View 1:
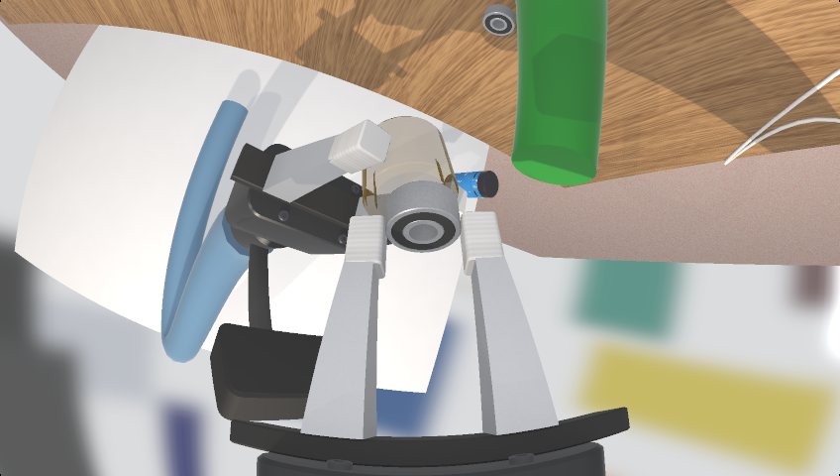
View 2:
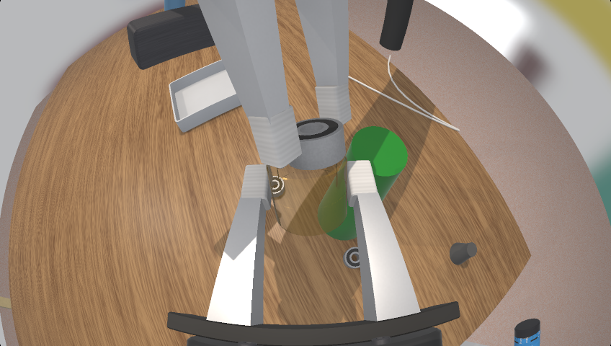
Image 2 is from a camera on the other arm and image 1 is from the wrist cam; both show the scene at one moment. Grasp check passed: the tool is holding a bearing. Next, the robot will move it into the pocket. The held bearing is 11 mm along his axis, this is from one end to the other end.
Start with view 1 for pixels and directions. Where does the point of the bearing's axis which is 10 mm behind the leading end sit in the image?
[423, 231]

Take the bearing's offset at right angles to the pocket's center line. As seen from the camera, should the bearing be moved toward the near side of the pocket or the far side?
near

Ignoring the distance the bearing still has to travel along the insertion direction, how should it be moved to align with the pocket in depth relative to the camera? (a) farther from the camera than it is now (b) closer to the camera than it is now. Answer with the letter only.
b

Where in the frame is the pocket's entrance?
[411, 199]

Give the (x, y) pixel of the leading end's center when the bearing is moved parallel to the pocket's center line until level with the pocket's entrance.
[421, 202]

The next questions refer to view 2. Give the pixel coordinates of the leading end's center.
[315, 154]

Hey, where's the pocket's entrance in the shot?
[306, 159]

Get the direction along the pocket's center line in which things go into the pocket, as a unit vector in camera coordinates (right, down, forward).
[0.09, 0.88, 0.46]

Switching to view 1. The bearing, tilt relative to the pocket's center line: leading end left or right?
Right

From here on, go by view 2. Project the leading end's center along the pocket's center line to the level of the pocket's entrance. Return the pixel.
[316, 157]

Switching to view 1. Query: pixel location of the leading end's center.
[422, 206]

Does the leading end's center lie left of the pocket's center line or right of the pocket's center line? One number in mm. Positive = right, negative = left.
3

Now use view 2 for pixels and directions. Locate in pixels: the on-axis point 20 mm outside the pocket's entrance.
[301, 107]

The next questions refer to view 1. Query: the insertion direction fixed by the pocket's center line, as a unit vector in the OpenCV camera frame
[-0.14, -0.82, 0.56]

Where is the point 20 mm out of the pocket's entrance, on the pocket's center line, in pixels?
[419, 252]

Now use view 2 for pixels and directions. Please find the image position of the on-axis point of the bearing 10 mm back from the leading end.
[311, 130]
